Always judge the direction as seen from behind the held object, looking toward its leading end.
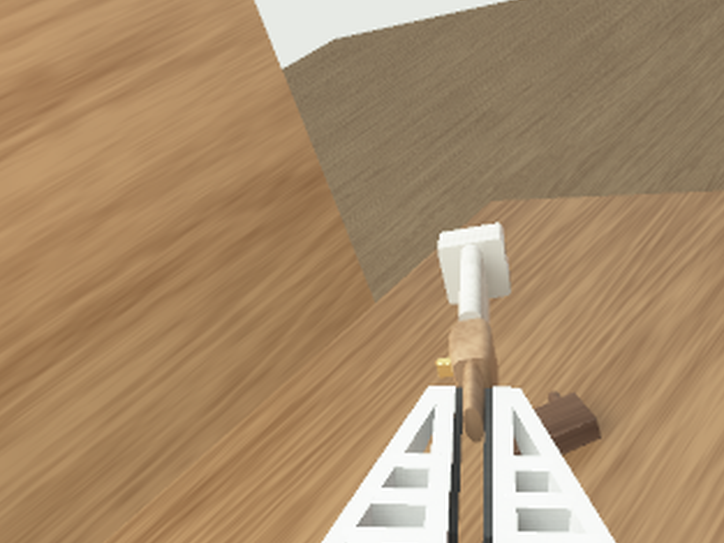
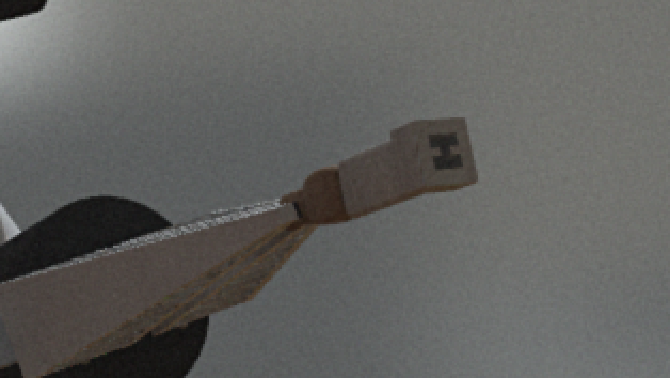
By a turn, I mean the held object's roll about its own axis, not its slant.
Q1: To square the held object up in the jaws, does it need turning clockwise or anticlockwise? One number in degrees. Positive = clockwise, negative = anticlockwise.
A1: 11
